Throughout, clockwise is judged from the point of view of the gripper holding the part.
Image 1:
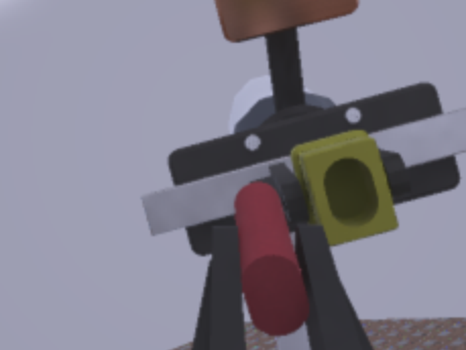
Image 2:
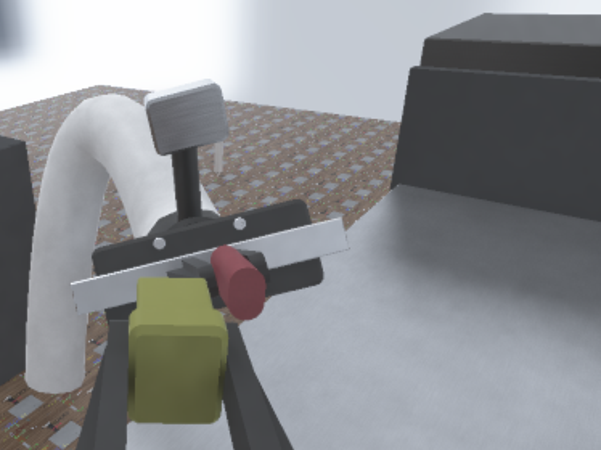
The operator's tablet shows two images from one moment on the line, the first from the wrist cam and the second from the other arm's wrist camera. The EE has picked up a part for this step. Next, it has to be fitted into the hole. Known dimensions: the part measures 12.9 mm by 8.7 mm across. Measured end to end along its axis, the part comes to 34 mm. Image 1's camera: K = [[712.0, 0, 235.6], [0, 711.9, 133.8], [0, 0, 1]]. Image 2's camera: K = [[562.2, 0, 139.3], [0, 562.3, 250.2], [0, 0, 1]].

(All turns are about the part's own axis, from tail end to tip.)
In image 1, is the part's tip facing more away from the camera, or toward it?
Away
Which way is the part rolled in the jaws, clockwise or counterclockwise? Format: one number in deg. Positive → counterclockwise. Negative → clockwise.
15.3
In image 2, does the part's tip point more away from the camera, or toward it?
Toward
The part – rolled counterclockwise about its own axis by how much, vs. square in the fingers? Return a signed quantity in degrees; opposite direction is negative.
15.3
